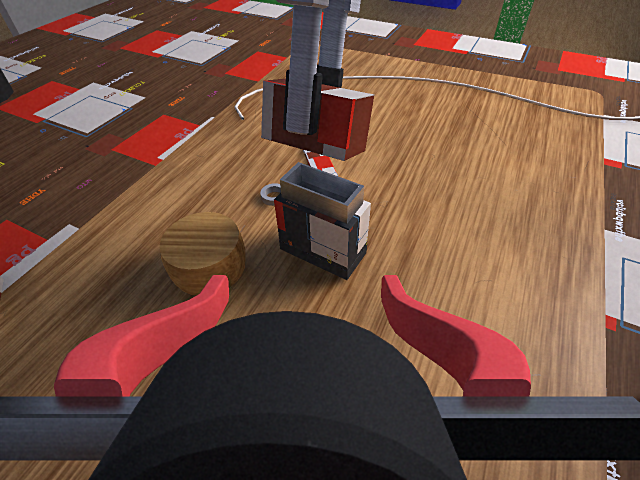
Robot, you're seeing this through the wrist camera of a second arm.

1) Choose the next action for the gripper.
Swing the grasped lid's top 8° left and 18° closer to the camera, pivoting on its leading end. Move the grasped lid 3.9 mm right and 2.2 mm farther from the camera. Then push it straight on.
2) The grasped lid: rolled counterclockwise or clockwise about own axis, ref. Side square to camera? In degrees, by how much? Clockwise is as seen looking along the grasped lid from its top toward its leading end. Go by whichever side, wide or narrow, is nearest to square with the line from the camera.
30° clockwise
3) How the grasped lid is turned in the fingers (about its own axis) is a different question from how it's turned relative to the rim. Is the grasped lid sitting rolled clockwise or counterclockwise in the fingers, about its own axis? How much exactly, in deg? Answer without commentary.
11° clockwise
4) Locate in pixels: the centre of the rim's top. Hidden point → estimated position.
(321, 182)
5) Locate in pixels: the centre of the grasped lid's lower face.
(313, 144)
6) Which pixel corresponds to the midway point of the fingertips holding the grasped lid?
(312, 124)
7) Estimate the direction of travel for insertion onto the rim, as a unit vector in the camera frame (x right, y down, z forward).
[0.02, 0.68, 0.73]
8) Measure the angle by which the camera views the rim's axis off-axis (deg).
51
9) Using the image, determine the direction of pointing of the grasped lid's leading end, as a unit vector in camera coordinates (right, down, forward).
[-0.10, 0.87, 0.48]
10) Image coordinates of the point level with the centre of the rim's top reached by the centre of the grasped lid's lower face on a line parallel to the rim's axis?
(314, 185)
